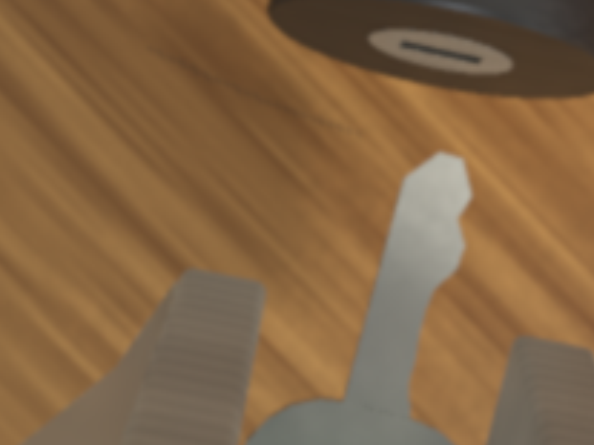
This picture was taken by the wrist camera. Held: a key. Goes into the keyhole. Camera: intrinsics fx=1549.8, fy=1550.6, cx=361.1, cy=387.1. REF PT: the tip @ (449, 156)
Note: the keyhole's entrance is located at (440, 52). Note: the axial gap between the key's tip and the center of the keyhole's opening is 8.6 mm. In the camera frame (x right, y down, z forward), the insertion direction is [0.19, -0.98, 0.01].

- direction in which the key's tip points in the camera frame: [0.26, -0.96, -0.05]

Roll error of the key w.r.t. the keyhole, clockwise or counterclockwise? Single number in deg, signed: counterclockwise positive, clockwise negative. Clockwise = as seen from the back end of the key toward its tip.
0
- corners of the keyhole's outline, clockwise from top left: (402, 40), (483, 57), (478, 63), (398, 46)
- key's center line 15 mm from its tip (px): (405, 317)

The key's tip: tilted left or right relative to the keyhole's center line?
right
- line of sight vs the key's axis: 84 degrees
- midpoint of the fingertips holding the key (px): (361, 440)

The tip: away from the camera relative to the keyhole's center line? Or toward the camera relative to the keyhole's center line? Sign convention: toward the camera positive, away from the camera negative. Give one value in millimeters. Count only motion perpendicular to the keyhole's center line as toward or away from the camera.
-2.2
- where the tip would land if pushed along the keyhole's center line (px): (468, 63)
